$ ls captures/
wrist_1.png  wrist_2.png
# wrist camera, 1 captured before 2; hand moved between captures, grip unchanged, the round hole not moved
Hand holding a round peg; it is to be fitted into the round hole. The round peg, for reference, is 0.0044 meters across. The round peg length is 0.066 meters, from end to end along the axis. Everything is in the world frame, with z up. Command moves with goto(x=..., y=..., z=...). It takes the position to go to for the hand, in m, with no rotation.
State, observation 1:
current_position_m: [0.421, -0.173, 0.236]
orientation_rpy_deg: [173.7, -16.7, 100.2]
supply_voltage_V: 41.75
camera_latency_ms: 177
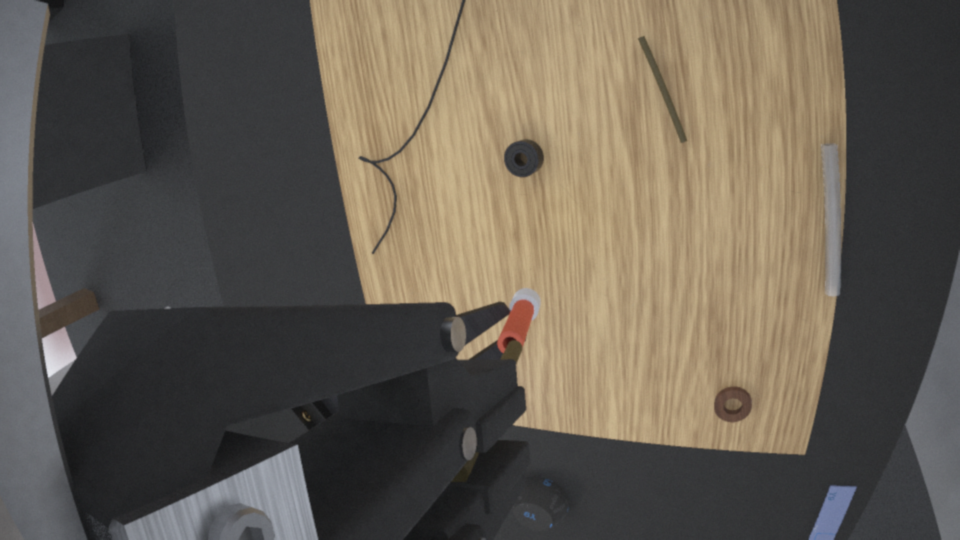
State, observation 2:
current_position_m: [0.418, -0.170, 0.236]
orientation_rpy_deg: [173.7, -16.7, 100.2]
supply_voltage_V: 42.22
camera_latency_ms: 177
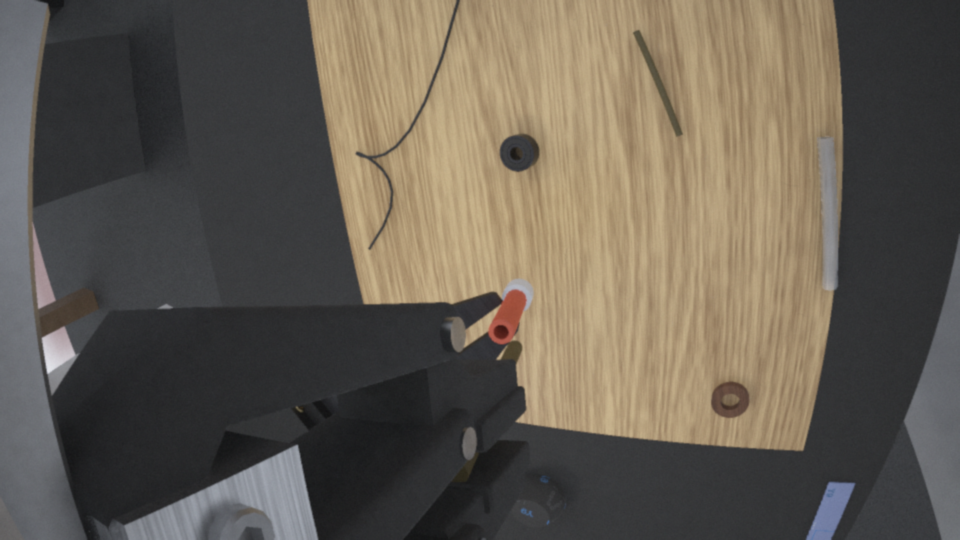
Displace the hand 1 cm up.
goto(x=0.418, y=-0.170, z=0.246)
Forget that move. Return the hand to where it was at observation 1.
goto(x=0.421, y=-0.173, z=0.236)
